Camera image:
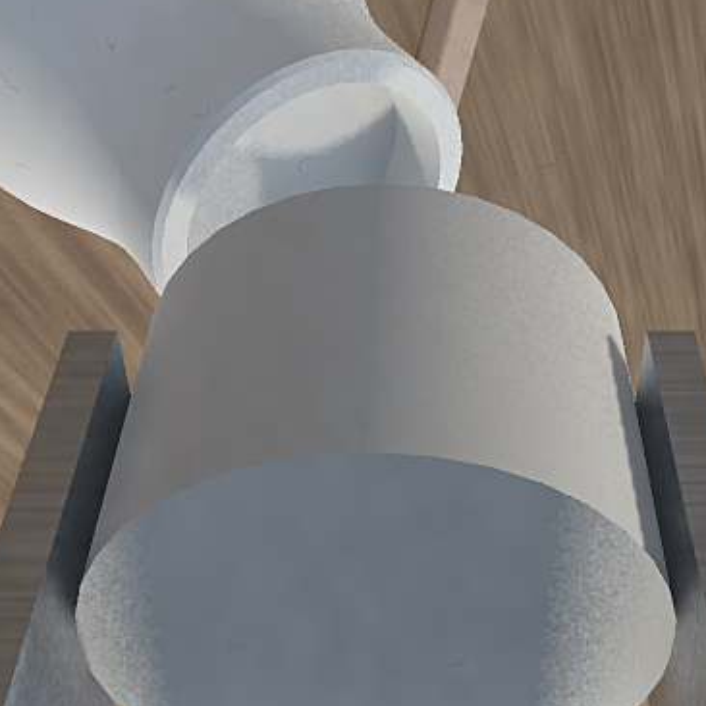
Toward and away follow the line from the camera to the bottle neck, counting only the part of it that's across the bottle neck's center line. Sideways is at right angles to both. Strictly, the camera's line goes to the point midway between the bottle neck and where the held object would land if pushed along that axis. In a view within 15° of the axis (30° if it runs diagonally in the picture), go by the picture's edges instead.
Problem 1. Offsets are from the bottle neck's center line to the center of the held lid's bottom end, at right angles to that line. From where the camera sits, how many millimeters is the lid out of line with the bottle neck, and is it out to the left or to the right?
5 mm, to the left

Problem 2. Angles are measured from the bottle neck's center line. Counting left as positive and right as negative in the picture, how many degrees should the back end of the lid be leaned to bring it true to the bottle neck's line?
-29°

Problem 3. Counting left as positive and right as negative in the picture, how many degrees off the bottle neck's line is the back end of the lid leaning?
29°

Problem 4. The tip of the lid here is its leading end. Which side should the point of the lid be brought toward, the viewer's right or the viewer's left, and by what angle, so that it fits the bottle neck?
The viewer's left, 29°

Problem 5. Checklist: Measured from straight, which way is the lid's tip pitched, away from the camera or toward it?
The tip is pitched 17° away from the camera.

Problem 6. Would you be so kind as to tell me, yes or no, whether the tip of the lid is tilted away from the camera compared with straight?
Yes
